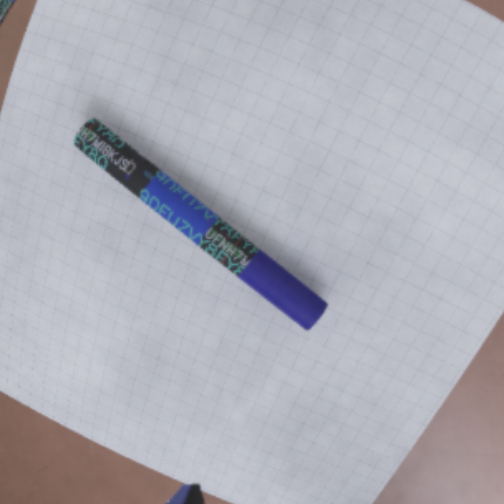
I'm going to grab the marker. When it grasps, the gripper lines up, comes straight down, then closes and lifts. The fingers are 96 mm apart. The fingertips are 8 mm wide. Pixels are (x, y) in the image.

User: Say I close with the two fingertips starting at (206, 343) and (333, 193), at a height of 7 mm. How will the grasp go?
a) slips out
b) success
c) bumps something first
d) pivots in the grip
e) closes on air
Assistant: b
